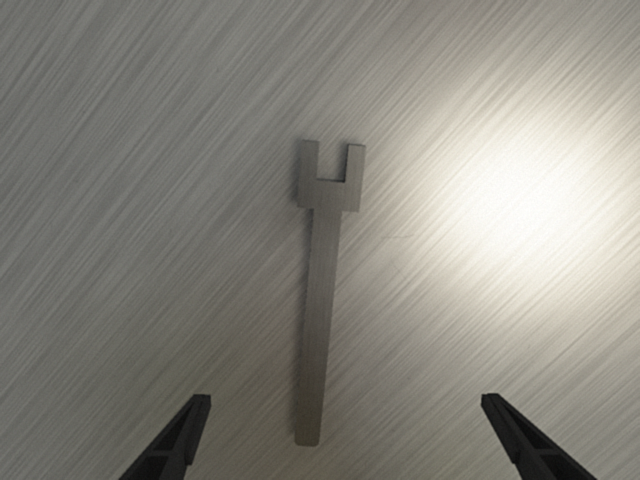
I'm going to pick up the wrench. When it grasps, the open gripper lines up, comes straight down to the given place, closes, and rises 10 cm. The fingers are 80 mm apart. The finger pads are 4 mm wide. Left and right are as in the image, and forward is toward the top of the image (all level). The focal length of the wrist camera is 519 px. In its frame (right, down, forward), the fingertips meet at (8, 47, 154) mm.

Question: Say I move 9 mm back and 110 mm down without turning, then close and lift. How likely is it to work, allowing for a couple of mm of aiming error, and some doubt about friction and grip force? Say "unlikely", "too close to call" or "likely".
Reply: too close to call

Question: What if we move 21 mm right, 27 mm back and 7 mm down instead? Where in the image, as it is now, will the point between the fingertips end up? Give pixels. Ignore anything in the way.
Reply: (409, 461)

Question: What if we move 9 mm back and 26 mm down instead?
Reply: (341, 380)

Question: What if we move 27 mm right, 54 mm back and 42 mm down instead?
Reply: (404, 459)

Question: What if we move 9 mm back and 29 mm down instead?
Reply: (341, 377)

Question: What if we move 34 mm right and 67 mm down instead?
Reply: (415, 309)

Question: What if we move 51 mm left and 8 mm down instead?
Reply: (181, 385)

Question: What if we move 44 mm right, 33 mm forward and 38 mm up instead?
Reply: (569, 363)

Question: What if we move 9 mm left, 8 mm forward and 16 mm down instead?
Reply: (315, 350)
